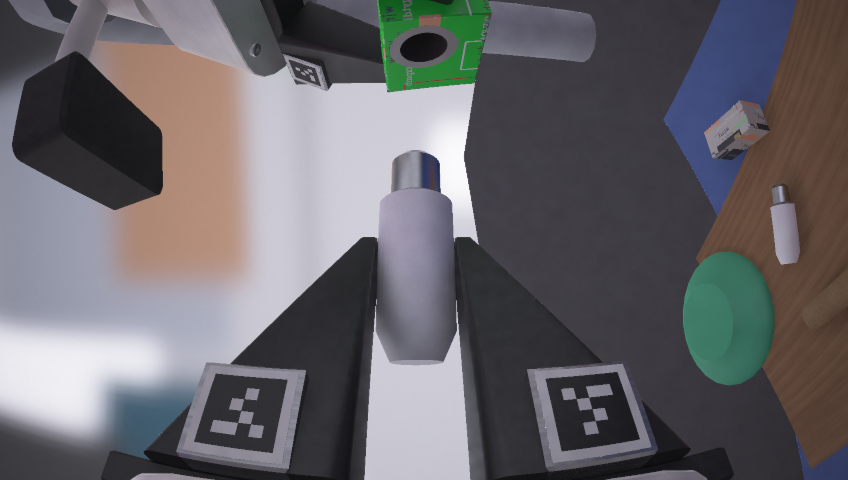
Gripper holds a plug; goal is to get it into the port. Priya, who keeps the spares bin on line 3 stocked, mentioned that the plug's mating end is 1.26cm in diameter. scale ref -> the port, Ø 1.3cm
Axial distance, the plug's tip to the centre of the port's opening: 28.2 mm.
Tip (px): [415, 159]
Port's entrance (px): [423, 47]
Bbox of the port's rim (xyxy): [400, 32, 447, 62]
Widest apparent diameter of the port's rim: 48 px
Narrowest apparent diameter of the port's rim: 29 px
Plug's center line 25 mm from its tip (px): [416, 247]
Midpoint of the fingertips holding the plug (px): [416, 250]
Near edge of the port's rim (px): [421, 33]
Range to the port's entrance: 11.7 cm
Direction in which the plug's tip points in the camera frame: [-0.01, -0.92, 0.39]
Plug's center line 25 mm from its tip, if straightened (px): [430, 251]
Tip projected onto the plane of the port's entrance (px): [402, 72]
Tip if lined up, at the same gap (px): [441, 138]
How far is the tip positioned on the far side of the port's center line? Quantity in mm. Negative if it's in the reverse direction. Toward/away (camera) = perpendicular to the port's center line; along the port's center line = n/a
10.1
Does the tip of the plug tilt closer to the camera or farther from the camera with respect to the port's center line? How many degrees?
11° farther
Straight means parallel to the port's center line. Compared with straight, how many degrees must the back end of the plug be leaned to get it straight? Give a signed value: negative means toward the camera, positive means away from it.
+11°
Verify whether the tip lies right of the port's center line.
No
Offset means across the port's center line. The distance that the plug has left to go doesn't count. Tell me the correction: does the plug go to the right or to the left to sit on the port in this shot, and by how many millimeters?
To the right, 7.2 millimeters
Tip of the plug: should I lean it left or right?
Left.
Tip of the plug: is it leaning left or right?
Right.
